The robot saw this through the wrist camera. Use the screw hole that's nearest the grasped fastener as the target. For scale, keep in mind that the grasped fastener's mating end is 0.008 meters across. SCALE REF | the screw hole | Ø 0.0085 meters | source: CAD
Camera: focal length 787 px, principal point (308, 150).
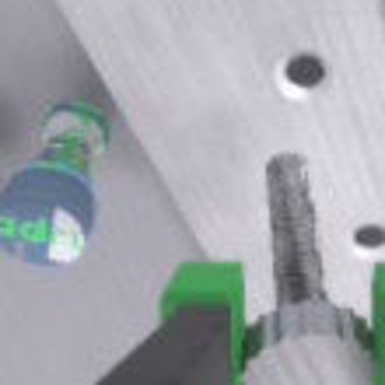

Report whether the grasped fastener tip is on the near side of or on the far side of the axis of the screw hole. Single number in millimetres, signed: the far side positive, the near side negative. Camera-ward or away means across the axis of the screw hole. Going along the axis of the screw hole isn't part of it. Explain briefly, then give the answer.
Tip at (287, 167), screw hole at (304, 74)
Gap along the axis ≈ 26.6 mm
Pushed straight in, it lands at (289, 84)
Its miss has a component of 9.5 px to the far side
Scale that way ≈ 4.04 px/mm
Offset = 9.5 / 4.04 = 2.4 mm
So: +2.4

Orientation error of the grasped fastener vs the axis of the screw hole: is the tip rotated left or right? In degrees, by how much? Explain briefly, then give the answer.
Tip at (287, 167)
30 mm back along its center line: (301, 294)
If it were straight, that would be at (283, 295)
The difference has a component of 17.9 px right
At about 6.61 px/mm, that's 17.9 / 6.61 = 2.7 mm
Its rear end leans asin(2.7 / 30) = 5° that way, so its tip points left
So: 5 degrees left

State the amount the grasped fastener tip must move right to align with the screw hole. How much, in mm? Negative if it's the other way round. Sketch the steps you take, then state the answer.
Tip at (287, 167), screw hole at (304, 74)
Gap along the axis ≈ 26.6 mm
Pushed straight in, it lands at (289, 84)
Its miss has a component of 14.5 px left
Scale that way ≈ 4.85 px/mm
Offset = 14.5 / 4.85 = 3.0 mm
So: +3.0
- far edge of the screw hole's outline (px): (304, 92)
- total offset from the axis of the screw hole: 3.8 mm
